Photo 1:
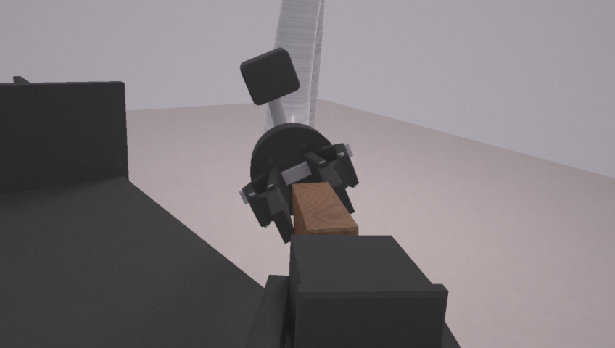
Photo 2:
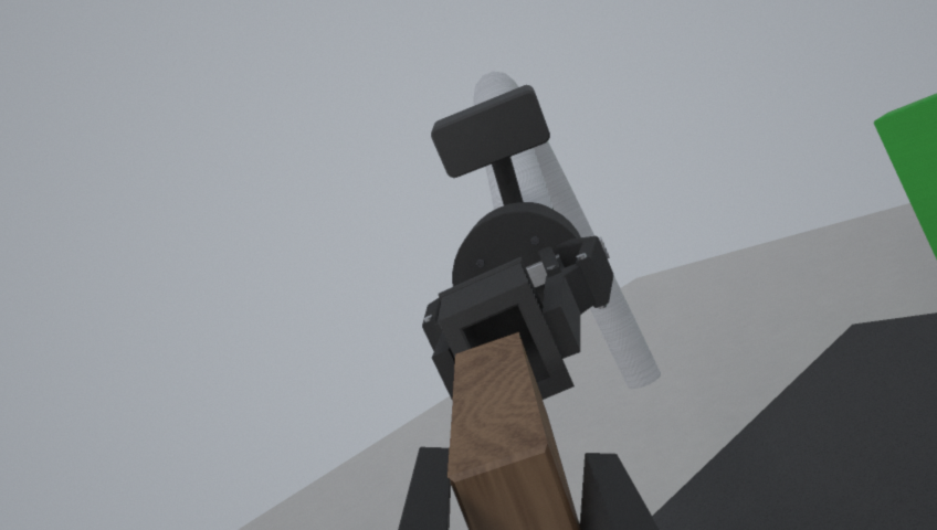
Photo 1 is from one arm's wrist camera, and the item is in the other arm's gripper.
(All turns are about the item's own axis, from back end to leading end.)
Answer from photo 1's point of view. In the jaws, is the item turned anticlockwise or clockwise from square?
clockwise

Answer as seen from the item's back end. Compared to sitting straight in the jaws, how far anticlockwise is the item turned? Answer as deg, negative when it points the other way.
22
